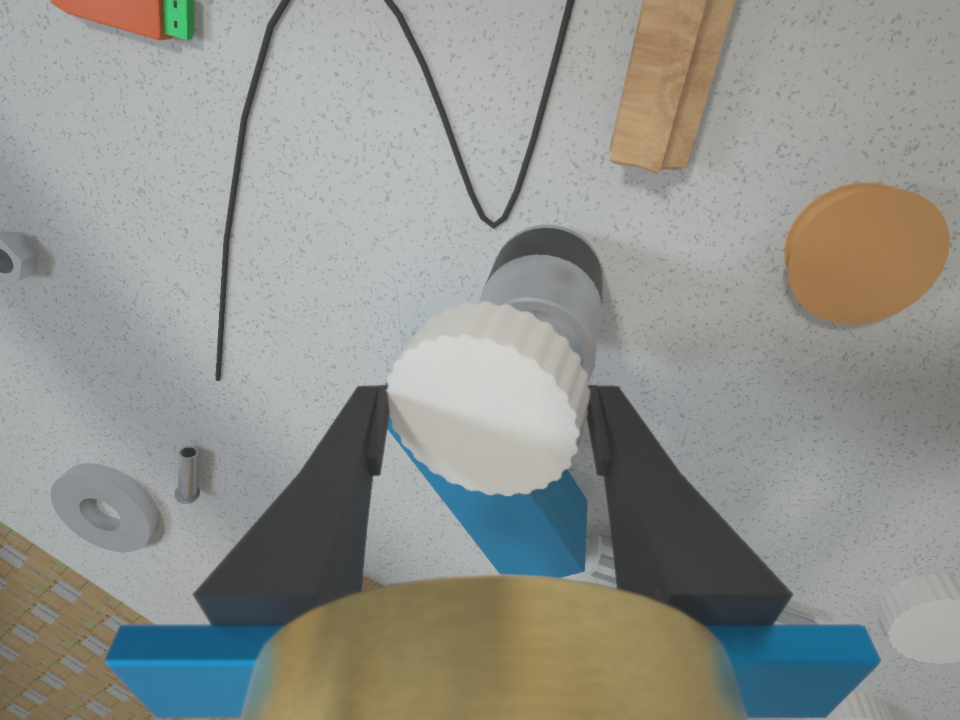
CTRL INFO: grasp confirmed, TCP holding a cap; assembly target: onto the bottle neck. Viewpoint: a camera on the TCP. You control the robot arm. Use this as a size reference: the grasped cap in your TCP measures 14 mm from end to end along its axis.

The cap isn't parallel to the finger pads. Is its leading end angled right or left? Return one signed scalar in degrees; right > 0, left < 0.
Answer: +18
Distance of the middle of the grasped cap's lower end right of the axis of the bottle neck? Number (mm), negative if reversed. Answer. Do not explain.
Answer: -7
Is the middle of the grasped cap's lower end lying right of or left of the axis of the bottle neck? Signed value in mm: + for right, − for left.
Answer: -7
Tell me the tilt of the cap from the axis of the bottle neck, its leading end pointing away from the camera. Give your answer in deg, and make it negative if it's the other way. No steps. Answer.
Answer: -5
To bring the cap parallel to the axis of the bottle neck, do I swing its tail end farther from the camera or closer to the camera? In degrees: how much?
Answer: Closer, 5 degrees
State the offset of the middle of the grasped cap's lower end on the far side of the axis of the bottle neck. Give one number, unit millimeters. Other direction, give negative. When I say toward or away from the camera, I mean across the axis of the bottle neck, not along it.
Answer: -15
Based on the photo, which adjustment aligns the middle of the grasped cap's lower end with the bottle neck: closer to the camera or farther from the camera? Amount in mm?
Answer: Farther, 15 mm
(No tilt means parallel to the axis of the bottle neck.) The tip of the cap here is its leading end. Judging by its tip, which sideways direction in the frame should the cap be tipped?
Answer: Left
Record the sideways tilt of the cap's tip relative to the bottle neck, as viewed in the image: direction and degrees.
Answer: Right, 7°
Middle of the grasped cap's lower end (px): (496, 384)
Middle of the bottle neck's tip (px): (530, 357)
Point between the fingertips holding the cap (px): (487, 394)
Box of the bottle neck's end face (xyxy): [470, 301, 592, 407]
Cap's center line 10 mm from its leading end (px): (483, 410)
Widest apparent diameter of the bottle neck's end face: 123 px
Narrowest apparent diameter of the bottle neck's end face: 105 px
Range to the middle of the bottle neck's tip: 19.1 cm
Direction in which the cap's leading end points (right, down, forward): [0.30, -0.55, 0.78]
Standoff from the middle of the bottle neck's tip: 41 mm
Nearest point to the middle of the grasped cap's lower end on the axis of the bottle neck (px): (513, 438)
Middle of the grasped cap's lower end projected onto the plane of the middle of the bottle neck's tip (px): (517, 309)
